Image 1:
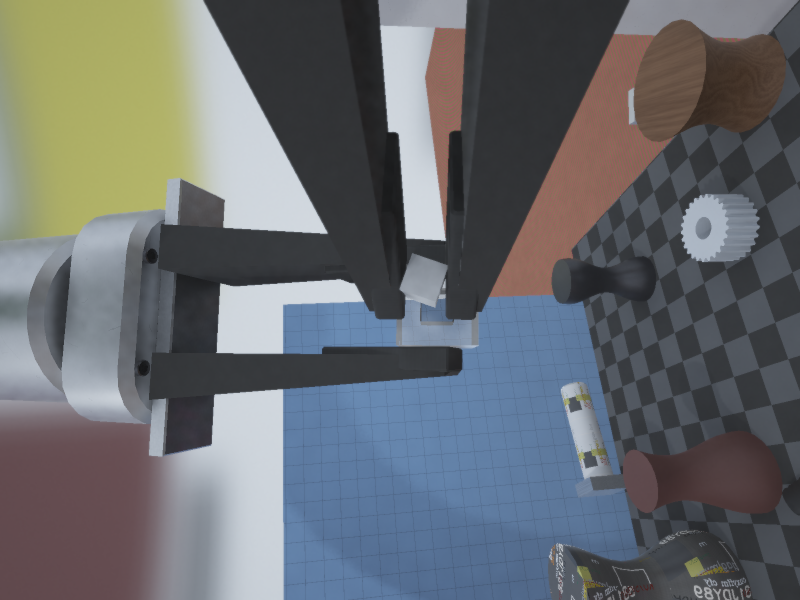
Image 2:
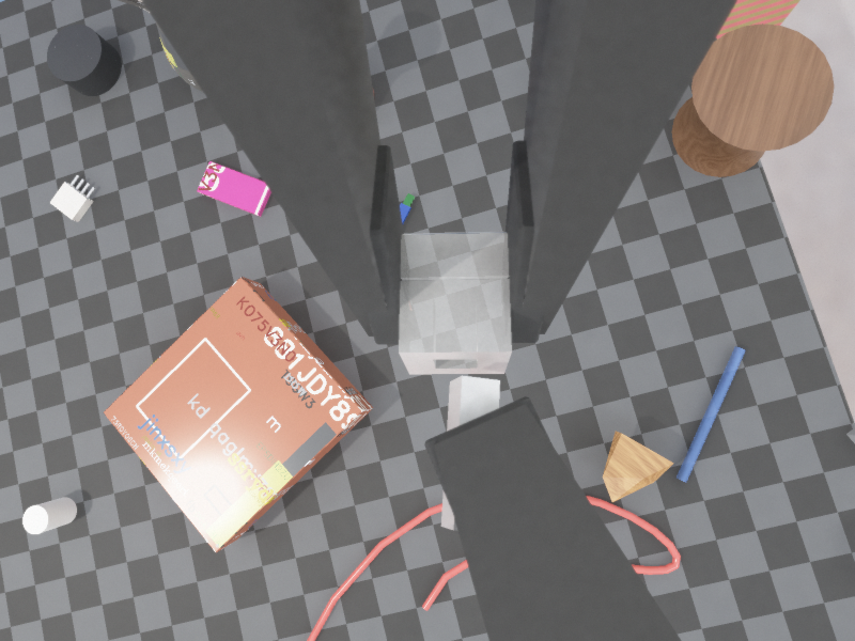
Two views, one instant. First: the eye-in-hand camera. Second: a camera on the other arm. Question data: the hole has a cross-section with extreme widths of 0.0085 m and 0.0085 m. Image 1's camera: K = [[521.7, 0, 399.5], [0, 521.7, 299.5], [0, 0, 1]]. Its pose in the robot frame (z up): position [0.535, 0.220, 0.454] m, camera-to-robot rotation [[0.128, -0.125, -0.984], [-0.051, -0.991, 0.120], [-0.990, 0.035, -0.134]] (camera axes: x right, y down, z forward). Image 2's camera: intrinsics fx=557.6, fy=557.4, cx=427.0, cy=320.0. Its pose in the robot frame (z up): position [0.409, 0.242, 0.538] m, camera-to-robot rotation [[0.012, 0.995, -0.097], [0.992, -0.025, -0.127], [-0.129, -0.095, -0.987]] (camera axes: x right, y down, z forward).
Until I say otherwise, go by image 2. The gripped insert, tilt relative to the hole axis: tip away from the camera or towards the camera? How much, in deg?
0°
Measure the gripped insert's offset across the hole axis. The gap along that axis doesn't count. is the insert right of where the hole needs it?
yes
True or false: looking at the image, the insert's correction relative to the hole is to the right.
False
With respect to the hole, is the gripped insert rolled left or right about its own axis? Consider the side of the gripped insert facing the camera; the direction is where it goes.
right
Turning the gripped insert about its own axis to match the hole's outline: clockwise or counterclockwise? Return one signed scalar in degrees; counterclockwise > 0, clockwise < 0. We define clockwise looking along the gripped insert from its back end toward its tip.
19
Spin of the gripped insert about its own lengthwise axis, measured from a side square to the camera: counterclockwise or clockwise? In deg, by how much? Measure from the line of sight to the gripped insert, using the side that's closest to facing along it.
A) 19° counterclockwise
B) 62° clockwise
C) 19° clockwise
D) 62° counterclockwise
C
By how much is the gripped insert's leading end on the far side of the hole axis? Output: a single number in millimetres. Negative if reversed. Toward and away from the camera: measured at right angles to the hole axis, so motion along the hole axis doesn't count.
-2.8
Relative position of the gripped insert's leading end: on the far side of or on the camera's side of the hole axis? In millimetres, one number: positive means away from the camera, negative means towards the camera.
-2.8
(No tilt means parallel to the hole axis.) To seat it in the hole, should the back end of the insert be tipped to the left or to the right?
right
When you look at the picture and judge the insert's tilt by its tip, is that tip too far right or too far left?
The tip is too far right.
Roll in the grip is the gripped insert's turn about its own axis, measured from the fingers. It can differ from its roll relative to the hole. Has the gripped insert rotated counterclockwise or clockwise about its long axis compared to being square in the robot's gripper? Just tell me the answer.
clockwise
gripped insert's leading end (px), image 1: [425, 288]
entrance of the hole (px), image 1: [437, 304]
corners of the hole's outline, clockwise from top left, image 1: [420, 287], [454, 287], [454, 321], [420, 321]
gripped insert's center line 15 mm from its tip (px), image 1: [424, 282]
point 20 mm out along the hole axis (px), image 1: [437, 293]
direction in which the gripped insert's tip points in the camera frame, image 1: [0.06, 0.06, 1.00]
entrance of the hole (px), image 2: [455, 364]
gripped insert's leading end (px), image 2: [474, 381]
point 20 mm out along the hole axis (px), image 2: [456, 468]
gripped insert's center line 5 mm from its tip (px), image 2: [473, 407]
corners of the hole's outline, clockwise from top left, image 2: [433, 359], [477, 359], [477, 368], [435, 368]
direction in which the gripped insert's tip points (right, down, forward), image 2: [0.07, -0.96, 0.28]
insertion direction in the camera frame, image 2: [0.01, -0.96, 0.28]
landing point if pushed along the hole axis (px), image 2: [473, 360]
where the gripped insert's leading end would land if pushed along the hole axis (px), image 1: [426, 290]
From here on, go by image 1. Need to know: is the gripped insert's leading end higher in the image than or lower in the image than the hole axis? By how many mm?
3.6 mm higher
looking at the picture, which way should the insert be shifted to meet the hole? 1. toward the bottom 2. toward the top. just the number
1
